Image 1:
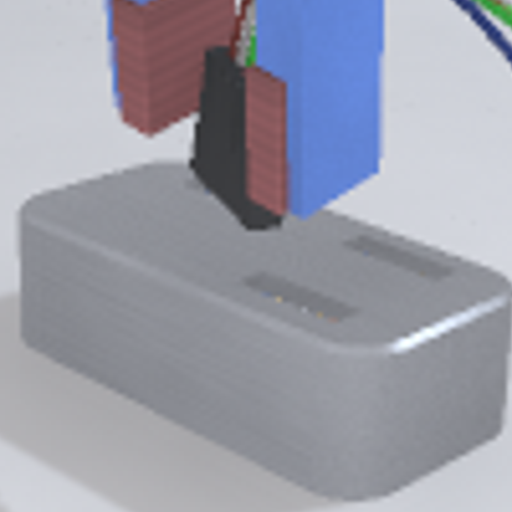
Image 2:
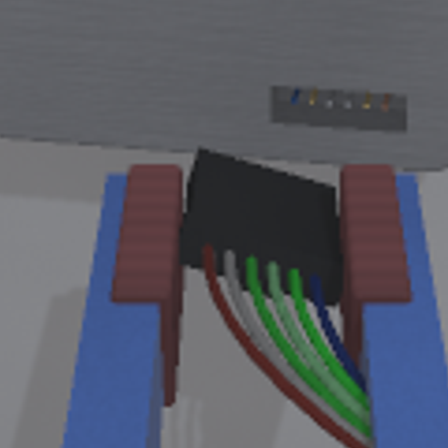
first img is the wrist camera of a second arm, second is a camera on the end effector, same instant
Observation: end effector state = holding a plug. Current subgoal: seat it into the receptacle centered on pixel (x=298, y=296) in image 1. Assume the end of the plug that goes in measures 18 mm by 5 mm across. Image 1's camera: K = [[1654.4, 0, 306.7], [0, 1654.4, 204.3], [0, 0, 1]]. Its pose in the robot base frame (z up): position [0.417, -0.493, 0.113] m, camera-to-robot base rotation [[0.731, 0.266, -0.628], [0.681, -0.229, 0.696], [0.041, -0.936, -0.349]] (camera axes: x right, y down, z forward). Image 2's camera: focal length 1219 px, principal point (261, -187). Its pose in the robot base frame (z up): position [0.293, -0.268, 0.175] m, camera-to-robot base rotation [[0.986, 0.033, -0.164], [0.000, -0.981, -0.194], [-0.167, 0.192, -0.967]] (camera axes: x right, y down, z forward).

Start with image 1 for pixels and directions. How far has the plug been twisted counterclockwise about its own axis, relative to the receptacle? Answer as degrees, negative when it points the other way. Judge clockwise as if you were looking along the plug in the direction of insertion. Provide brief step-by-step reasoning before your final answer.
Across its leading end, its midline runs from (217, 200) to (250, 197)
Matched to the receptacle, that would run from (220, 203) to (247, 194)
So it's rolled about 17° clockwise
So: -17

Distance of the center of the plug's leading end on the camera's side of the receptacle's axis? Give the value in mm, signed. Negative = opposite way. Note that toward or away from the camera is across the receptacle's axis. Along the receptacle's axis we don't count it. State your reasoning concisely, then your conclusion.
Image 1: leading end at (234, 198), receptacle at (298, 296)
Image 2: leading end at (261, 183), receptacle at (338, 109)
Let g be the gap along the axis, d the offset away from image 1's camera, and s the offset to the right in image 1
s ≈ -9.2 mm
In image 1 it looks 12.8 mm out along the axis: 0.92 g + 0.4 d + 0.01 s = 12.8
In image 2 it looks -7.1 mm across the axis (right is positive): -0.83 d + 0.56 s = -7.1
Solving: g = 13.0 mm, d = 2.3 mm
So: -2.3

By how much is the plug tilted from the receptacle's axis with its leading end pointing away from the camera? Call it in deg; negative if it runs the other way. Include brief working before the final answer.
Leading end at (234, 198)
10 mm back along its center line: (244, 132)
If it were straight, that would be at (235, 128)
The difference has a component of 2.8 px towards the camera
At about 2.32 px/mm, that's 2.8 / 2.32 = 1.2 mm
Its back end leans asin(1.2 / 10) = 7° that way, so its leading end points away from the camera
So: 7

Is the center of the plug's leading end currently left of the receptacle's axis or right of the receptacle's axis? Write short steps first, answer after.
Leading end at (234, 198), receptacle at (298, 296)
Gap along the axis ≈ 13.0 mm
Pushed straight in, it lands at (231, 287)
Its miss has a component of 67.2 px left
Scale that way ≈ 7.27 px/mm
Offset = 67.2 / 7.27 = 9.2 mm
So: left

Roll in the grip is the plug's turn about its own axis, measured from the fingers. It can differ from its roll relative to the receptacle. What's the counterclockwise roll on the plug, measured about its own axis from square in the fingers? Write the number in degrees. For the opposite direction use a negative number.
-17

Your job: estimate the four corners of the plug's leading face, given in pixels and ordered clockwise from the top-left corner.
(189, 170), (221, 167), (281, 228), (247, 233)

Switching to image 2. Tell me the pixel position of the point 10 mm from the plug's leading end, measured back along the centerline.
(261, 225)

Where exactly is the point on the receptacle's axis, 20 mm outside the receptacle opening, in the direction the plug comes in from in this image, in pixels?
(320, 180)

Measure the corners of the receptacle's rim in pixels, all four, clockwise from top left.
(270, 85), (407, 95), (406, 133), (270, 123)

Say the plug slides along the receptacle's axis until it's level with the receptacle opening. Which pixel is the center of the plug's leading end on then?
(277, 136)
